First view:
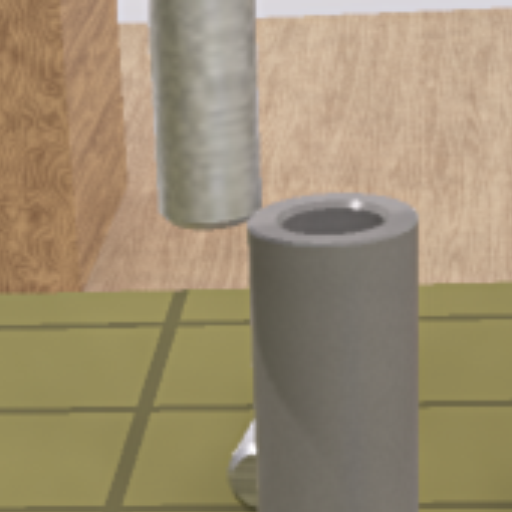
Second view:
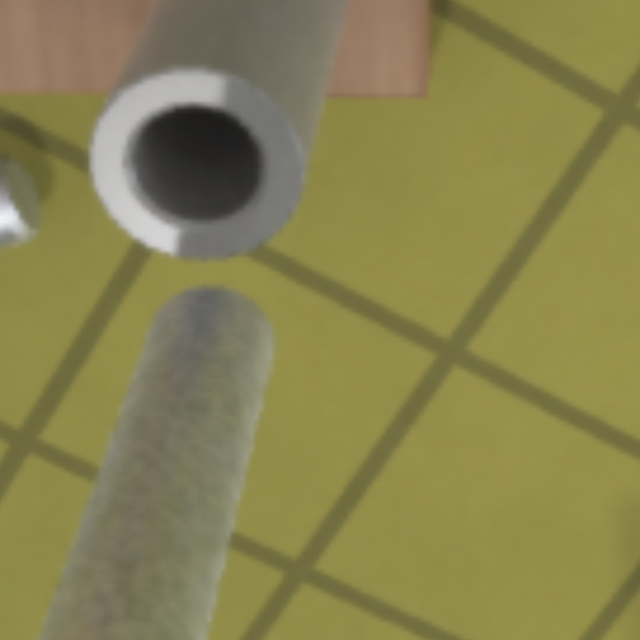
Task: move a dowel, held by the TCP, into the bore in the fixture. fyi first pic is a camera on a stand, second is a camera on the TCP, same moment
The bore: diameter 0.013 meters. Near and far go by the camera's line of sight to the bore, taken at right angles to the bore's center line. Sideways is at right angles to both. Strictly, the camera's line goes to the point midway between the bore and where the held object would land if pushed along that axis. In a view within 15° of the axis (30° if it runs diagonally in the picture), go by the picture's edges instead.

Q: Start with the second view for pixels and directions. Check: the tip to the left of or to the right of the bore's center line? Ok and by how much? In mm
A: Right, 7 mm

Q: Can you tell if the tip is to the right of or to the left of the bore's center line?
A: Right

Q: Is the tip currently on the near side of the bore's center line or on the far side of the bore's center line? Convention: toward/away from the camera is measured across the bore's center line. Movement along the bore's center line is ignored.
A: Far side

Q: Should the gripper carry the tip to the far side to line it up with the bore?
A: No
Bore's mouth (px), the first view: (332, 217)
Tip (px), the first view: (210, 217)
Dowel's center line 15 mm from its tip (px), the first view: (205, 92)
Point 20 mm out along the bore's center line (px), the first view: (329, 54)
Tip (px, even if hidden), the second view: (213, 334)
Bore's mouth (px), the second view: (196, 167)
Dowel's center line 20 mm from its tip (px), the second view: (183, 437)
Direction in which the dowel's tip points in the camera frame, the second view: [-0.06, -0.44, 0.89]
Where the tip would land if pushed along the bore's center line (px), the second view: (218, 318)
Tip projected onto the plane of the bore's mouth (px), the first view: (211, 245)
